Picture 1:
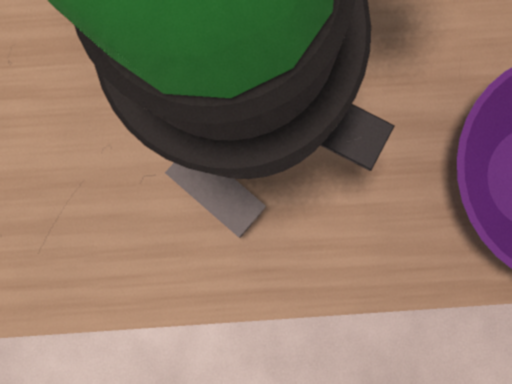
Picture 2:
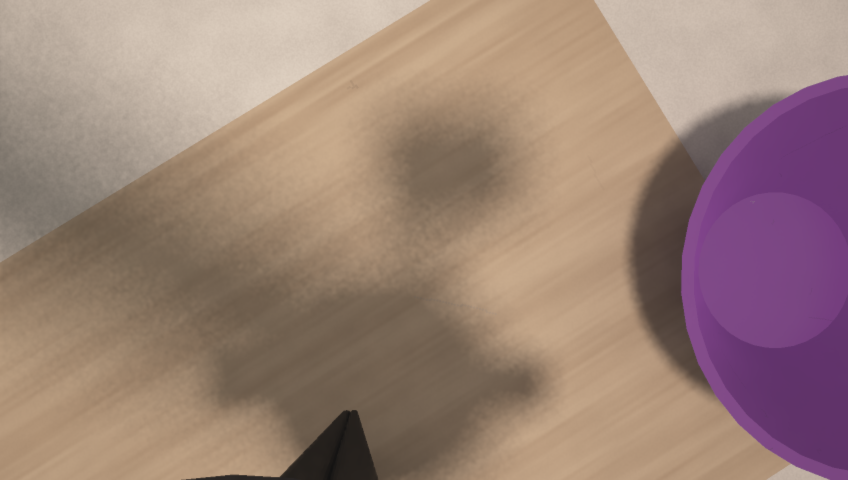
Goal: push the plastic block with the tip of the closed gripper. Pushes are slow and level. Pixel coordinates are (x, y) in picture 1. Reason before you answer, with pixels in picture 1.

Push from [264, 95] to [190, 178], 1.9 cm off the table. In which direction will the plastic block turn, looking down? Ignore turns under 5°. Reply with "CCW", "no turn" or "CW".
Center of mass: [217, 192]
Looking along the push, its line passes 1.4 cm right of the center of mass.
Pushing on the right turns it counterclockwise.
Answer: CCW
